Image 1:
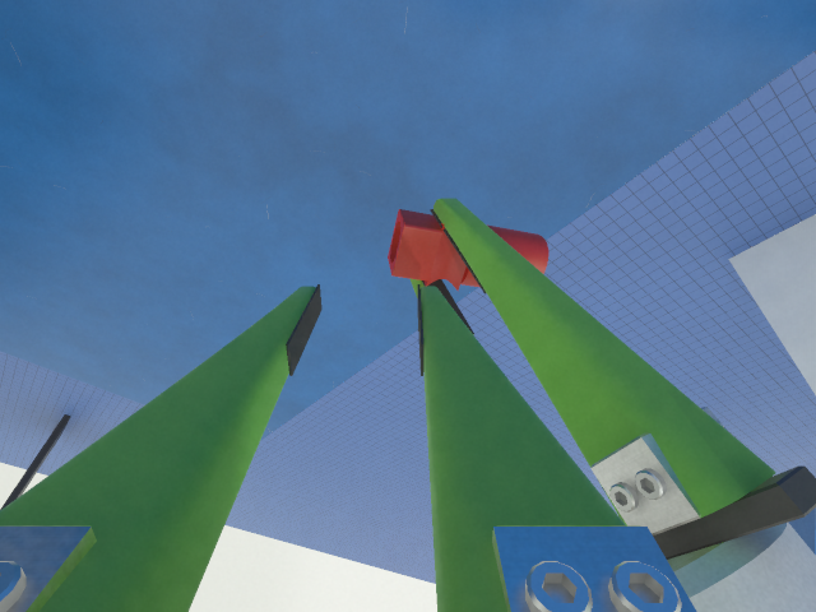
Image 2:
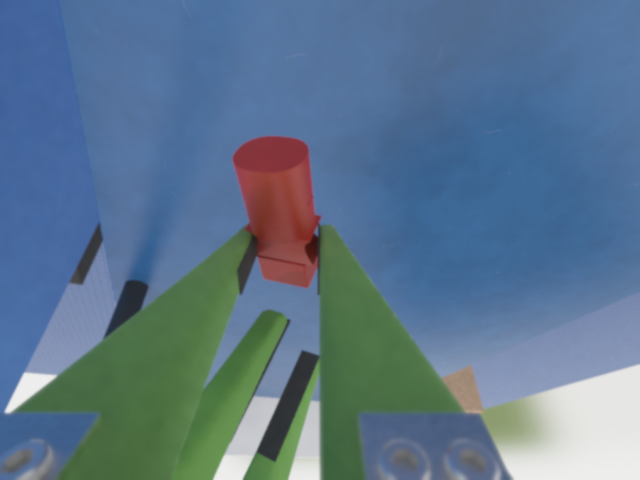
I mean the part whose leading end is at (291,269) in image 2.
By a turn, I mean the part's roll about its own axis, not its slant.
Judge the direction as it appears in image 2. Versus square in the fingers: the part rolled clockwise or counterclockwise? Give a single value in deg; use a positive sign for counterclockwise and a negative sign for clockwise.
-17
